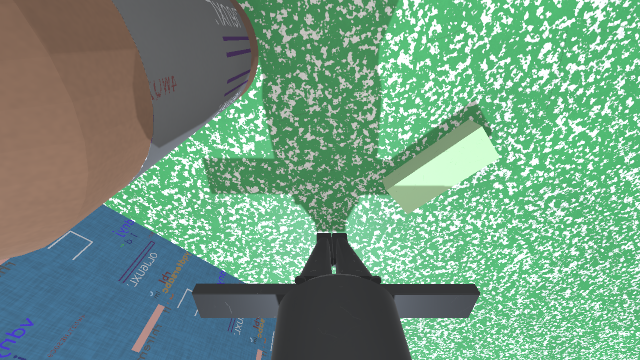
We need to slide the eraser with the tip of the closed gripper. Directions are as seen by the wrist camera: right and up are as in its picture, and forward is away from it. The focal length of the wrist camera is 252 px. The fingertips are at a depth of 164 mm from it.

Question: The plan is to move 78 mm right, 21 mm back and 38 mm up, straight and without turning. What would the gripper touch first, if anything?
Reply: The eraser

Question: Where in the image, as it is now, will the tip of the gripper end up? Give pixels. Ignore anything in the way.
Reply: [471, 178]

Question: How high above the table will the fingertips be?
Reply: 5 mm

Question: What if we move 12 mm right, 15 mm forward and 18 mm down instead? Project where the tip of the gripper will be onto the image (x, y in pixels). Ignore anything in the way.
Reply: [347, 258]
